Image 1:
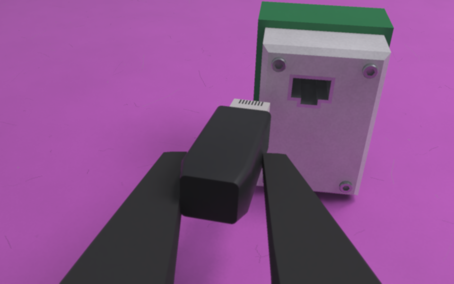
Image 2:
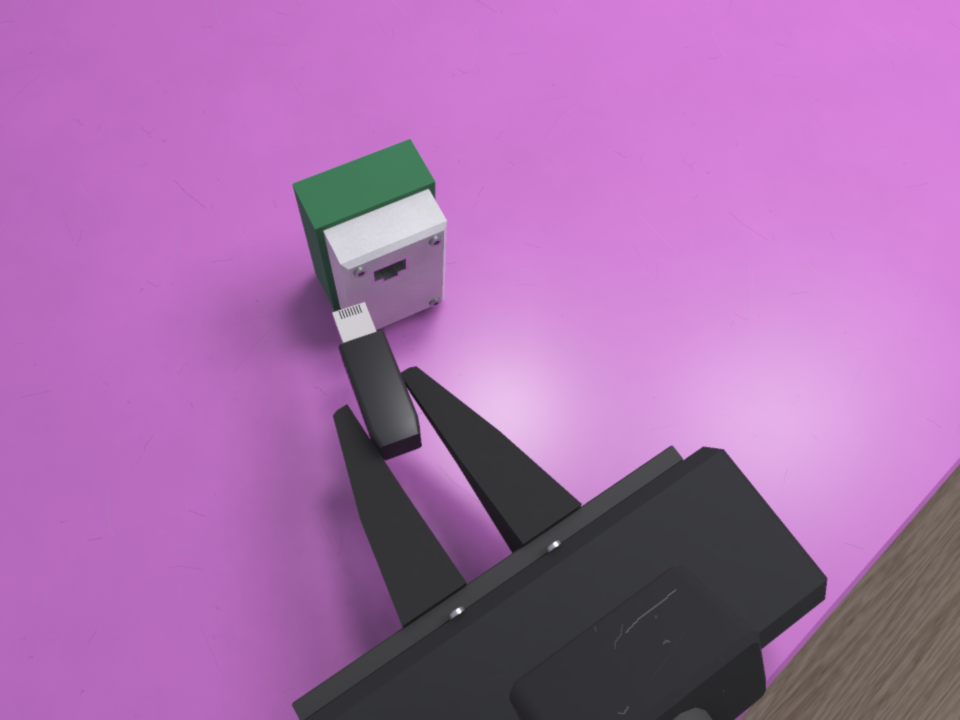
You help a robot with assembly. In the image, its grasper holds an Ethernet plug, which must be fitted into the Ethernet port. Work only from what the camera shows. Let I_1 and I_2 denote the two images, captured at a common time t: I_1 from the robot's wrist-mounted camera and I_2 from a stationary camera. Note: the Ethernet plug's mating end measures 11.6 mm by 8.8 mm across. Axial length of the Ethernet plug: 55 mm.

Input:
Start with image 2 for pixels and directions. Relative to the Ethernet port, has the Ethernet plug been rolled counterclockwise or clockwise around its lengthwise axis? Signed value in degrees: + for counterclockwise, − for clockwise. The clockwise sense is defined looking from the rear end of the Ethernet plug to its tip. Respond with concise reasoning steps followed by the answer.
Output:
Across its tip, its midline runs from [333, 317] to [365, 306]
Matched to the Ethernet port, that would run from [333, 317] to [365, 307]
So it's rolled about 0°
Final answer: 0
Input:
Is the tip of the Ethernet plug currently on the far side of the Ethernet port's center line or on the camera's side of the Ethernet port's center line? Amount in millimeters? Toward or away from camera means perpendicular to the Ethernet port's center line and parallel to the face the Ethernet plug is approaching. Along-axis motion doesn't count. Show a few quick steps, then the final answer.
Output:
Image 2: tip at [349, 312], Ethernet port at [390, 270]
Image 1: tip at [251, 110], Ethernet port at [310, 89]
Let g be the gap along the axis, d the offset away from image 2's camera, and s the offset to the right in image 2
s ≈ -19.0 mm
In image 2 it looks 6.4 mm out along the axis: 0.89 g + 0.46 d + 0.02 s = 6.4
In image 1 it looks 5.3 mm out along the axis: 0.46 g + 0.89 d + 0.01 s = 5.3
Solving: g = 6.0 mm, d = 3.0 mm
Final answer: 3.0 mm to the far side
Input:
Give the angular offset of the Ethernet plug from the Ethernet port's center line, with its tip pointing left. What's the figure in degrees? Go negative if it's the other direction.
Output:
-4
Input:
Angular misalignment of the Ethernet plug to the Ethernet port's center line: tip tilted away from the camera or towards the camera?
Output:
away
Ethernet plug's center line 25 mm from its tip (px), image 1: [236, 142]
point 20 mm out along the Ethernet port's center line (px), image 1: [312, 121]
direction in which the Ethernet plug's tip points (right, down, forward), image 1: [0.22, -0.42, 0.88]
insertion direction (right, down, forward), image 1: [0.12, -0.55, 0.82]
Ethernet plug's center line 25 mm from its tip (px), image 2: [372, 370]
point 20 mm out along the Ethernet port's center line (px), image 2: [415, 316]
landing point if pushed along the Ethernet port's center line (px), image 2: [343, 298]
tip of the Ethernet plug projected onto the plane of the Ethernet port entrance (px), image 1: [252, 101]
